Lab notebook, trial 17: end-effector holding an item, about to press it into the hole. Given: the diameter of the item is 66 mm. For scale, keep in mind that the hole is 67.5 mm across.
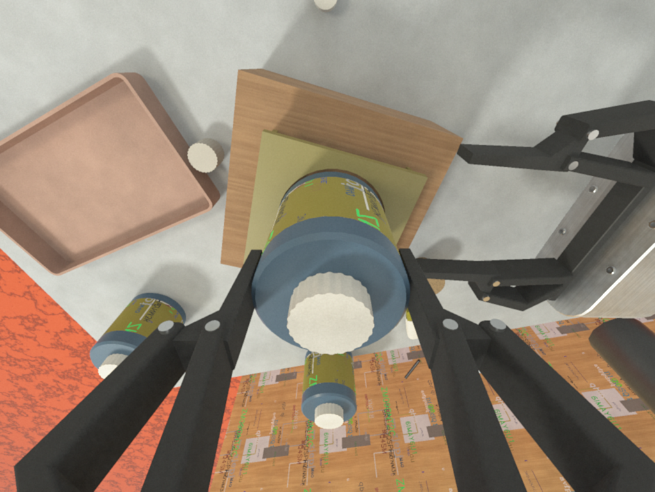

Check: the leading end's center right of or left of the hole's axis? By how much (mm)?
0.5 mm left
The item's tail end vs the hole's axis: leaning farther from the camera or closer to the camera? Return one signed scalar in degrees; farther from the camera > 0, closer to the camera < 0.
0
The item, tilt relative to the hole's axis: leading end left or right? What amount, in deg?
0 degrees
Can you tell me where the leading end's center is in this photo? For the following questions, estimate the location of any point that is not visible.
x=330, y=222
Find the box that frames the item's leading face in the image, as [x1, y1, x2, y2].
[281, 174, 380, 262]
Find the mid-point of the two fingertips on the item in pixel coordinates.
x=330, y=261
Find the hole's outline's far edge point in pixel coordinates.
x=332, y=265
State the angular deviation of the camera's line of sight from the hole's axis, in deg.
27
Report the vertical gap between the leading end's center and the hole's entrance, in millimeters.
0.4
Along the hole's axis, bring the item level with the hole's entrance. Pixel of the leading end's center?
x=330, y=221
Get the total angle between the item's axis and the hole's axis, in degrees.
0
